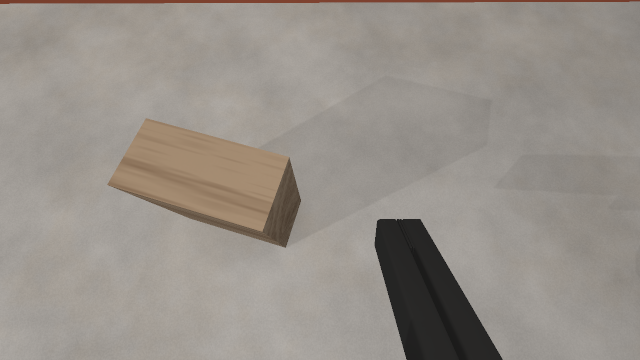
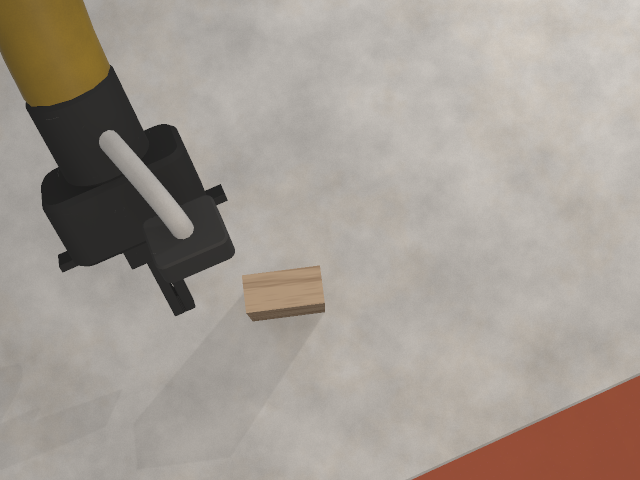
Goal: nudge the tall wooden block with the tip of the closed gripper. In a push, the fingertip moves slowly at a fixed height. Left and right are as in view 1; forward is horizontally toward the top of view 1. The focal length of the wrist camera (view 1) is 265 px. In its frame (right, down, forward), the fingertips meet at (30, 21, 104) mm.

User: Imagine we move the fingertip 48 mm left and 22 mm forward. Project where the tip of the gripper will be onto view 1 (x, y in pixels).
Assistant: (277, 179)

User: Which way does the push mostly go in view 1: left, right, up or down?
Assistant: left

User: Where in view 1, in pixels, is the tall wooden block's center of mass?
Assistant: (228, 194)

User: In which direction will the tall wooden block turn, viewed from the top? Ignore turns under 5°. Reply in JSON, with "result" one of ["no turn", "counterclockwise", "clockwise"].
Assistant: {"result": "counterclockwise"}

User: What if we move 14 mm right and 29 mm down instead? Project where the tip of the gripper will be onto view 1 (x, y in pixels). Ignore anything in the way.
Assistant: (408, 241)

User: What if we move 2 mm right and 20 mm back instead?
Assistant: (407, 287)
